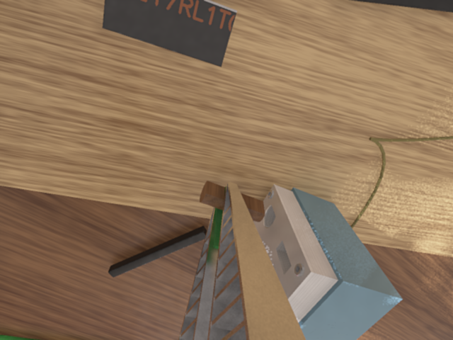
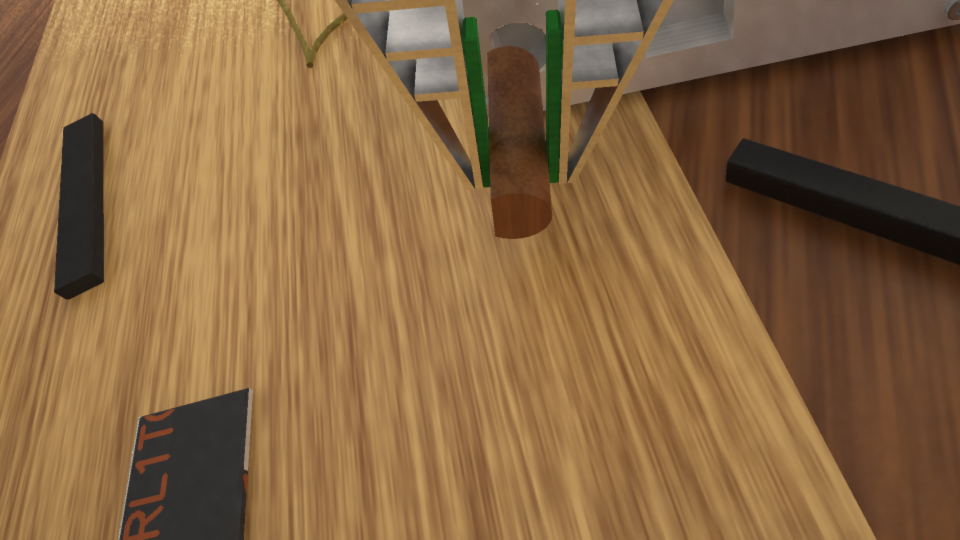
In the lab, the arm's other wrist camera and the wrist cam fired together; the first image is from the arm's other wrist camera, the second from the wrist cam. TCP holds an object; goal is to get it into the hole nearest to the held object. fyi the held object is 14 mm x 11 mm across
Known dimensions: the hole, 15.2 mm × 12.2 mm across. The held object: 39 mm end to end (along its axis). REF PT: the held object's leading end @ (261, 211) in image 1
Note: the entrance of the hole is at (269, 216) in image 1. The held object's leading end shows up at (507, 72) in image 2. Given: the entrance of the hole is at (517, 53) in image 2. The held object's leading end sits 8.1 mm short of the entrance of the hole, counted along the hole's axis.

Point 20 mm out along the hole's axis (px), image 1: (242, 206)
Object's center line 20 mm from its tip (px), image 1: (233, 201)
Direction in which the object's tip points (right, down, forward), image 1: [0.90, 0.35, 0.27]
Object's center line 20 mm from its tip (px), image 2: (510, 140)
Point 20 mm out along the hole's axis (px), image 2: (521, 115)
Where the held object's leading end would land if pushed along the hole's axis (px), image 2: (506, 48)
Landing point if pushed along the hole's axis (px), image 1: (271, 215)

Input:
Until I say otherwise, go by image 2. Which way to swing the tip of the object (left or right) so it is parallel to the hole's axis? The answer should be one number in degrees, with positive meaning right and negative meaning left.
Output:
0

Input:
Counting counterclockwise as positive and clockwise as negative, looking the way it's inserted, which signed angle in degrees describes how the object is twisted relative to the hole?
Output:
-10°

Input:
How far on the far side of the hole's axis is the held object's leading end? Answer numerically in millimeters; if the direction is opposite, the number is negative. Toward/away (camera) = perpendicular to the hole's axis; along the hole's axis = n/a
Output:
-1.5

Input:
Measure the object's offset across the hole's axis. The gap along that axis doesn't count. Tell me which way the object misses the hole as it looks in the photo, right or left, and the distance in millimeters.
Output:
Left, 2.4 millimeters

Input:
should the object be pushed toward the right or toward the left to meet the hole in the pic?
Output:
toward the right
